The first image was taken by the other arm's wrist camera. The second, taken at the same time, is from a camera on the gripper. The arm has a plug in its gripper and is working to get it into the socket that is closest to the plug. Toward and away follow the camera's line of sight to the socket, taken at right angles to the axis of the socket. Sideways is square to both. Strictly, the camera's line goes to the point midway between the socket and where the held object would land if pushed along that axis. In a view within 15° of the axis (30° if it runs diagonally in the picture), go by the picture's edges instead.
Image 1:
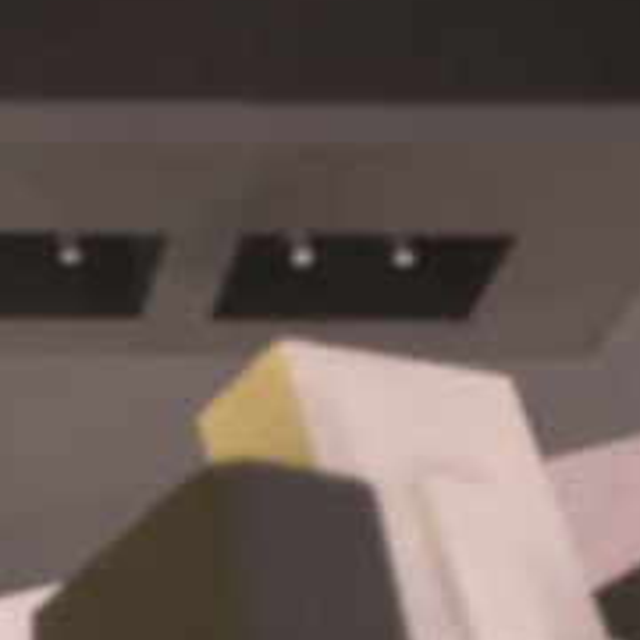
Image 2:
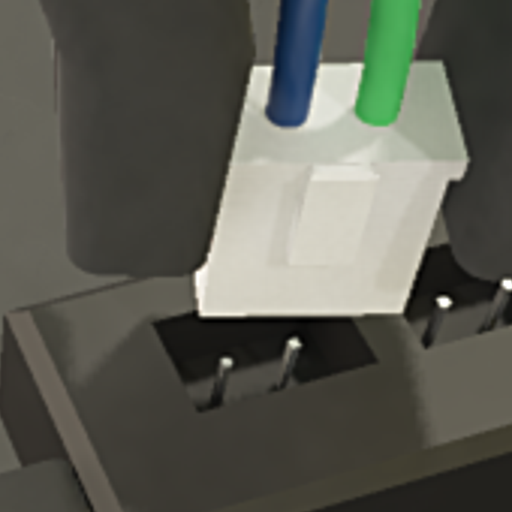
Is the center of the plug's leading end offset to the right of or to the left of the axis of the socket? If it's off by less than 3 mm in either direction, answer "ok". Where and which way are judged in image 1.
ok
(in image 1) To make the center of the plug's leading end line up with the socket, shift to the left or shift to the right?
Right
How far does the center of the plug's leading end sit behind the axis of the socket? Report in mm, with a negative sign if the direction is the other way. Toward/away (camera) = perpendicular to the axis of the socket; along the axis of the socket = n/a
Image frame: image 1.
0.5
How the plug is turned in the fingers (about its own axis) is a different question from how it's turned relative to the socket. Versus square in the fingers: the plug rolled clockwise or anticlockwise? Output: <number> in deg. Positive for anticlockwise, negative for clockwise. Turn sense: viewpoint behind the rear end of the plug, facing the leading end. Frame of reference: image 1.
0
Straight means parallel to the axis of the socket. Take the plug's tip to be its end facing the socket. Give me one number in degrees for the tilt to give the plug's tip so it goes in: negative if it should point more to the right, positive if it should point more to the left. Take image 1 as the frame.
-3°
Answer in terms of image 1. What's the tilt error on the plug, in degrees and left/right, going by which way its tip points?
3° left
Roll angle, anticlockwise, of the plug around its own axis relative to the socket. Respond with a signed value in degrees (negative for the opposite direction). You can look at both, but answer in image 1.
-19
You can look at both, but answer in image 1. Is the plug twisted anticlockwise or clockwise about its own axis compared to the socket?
Clockwise
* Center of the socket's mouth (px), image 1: [358, 279]
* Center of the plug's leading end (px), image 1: [350, 393]
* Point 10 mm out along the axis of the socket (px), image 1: [395, 426]
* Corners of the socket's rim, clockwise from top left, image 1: [242, 232], [519, 234], [466, 322], [207, 320]
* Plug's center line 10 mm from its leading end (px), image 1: [399, 551]
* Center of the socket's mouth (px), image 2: [263, 342]
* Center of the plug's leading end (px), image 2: [292, 271]
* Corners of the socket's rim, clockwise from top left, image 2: [150, 322], [324, 275], [379, 362], [198, 413]
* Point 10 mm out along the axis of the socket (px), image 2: [287, 265]
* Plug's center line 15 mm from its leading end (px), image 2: [323, 145]
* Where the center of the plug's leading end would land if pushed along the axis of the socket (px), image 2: [275, 325]
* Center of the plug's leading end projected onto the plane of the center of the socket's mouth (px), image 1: [325, 290]
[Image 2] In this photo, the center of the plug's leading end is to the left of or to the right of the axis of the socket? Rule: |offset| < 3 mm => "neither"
neither
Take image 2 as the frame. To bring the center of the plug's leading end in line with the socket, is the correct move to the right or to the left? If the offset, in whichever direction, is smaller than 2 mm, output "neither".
neither
